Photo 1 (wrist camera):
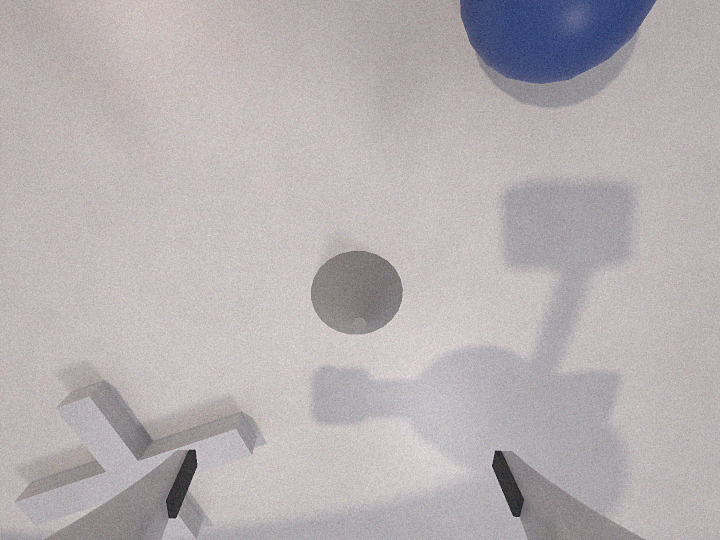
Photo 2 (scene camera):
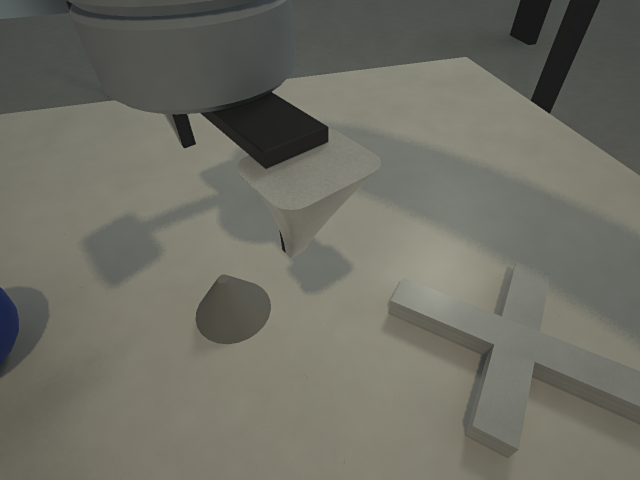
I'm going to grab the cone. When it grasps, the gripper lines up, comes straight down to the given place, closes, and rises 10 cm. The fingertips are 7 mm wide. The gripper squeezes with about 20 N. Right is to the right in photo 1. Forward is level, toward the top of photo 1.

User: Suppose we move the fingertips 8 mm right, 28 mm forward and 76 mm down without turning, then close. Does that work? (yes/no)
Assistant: no

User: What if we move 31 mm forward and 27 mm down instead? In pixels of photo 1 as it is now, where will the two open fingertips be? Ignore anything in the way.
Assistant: [208, 336] and [478, 341]

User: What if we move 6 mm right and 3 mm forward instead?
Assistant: [213, 450] and [510, 451]

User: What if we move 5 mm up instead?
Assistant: [192, 468] and [497, 468]

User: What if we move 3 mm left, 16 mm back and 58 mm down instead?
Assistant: [233, 388] and [442, 391]
